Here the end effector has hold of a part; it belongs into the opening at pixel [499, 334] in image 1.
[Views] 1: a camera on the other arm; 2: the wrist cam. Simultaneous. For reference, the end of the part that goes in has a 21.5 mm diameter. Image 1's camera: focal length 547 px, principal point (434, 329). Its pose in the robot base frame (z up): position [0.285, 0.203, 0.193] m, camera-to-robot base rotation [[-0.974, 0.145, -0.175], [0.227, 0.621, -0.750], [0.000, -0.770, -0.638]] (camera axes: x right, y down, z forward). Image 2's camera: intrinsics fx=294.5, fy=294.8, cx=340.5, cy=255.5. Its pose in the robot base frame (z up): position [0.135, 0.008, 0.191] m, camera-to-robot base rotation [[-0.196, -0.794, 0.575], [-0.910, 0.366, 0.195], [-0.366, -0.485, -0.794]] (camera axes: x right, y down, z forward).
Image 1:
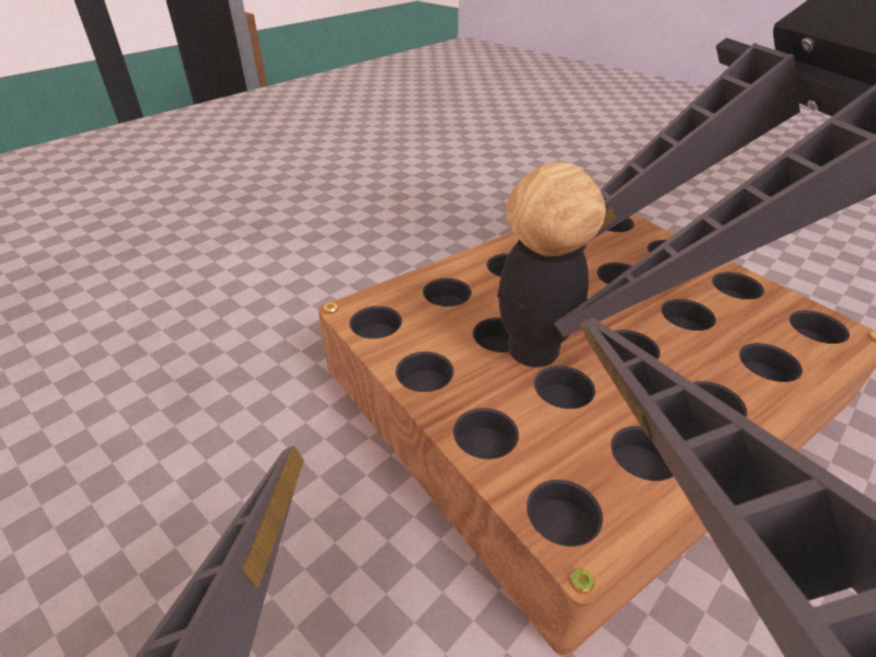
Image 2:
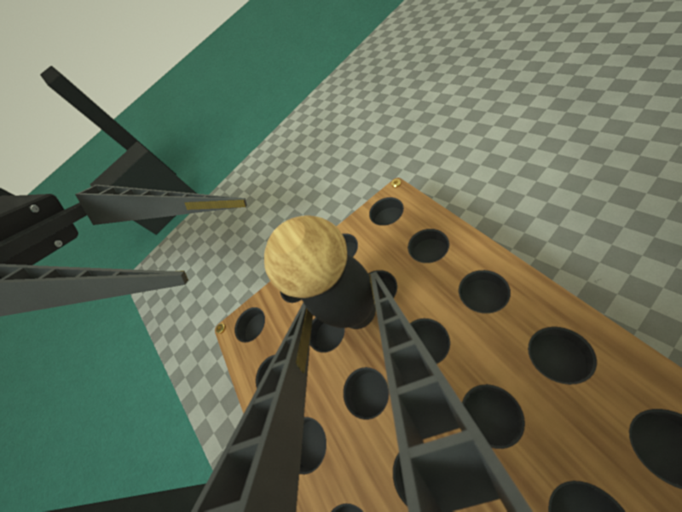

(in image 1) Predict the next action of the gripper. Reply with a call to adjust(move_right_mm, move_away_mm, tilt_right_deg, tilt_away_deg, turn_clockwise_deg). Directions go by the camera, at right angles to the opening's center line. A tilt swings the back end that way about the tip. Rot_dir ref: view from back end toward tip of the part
adjust(-15.1, 8.9, 0, 0, 0)
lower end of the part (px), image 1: (533, 350)
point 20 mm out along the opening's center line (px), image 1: (503, 297)
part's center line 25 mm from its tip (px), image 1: (540, 303)
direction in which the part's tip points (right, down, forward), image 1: [0.00, 0.77, 0.64]
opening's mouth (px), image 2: (377, 288)
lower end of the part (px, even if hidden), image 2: (358, 311)
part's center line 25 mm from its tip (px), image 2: (342, 294)
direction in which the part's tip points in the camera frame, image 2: [0.37, 0.49, 0.79]
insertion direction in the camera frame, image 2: [0.37, 0.49, 0.79]
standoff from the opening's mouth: 0.7 mm
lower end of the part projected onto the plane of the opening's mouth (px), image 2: (358, 311)
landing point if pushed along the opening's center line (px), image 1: (533, 352)
